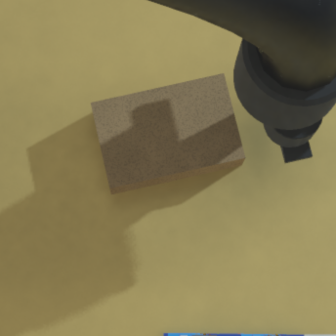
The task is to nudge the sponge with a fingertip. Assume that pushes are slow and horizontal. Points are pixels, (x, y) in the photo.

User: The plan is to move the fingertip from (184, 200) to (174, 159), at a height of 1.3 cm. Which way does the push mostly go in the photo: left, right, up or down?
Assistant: up

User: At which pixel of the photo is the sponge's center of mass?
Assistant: (167, 134)

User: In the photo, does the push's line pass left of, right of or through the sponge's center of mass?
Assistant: Through it

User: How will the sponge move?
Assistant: It slides along with almost no turn.
